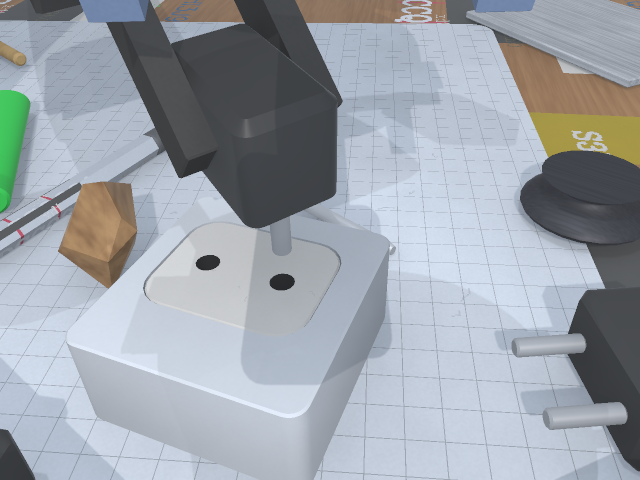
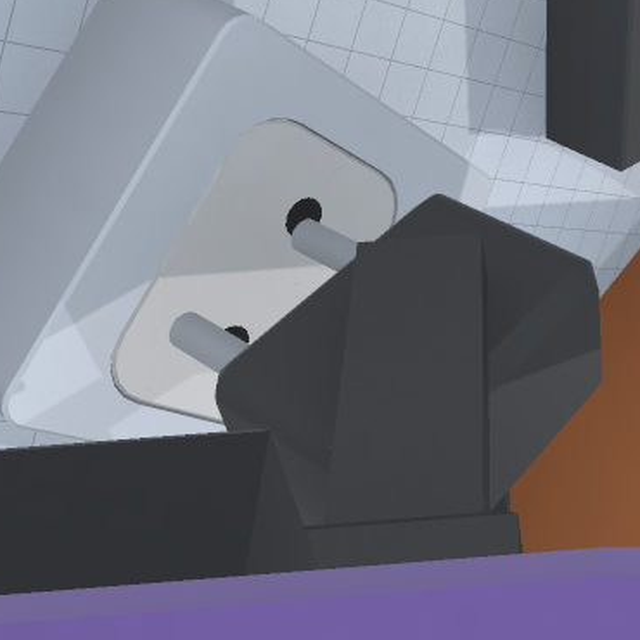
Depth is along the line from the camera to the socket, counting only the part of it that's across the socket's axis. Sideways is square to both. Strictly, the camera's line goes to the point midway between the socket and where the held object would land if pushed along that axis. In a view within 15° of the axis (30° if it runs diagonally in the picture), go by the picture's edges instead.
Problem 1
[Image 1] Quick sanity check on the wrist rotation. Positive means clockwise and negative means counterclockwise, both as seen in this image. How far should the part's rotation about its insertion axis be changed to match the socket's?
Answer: -36°
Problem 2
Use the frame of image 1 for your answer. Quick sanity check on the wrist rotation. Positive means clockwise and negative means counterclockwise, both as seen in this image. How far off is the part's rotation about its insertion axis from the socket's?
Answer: 36°
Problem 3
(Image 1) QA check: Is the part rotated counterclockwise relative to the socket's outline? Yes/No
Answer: No
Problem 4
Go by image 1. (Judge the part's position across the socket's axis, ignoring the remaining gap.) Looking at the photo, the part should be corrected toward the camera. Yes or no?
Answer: Yes
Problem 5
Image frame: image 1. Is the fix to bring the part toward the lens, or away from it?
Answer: Toward the lens, 8.1 mm.
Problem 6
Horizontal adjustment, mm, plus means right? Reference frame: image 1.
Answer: -5.2 mm
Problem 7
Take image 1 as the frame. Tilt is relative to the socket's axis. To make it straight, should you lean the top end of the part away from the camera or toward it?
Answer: away
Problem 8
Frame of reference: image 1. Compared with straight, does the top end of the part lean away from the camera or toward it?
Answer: toward
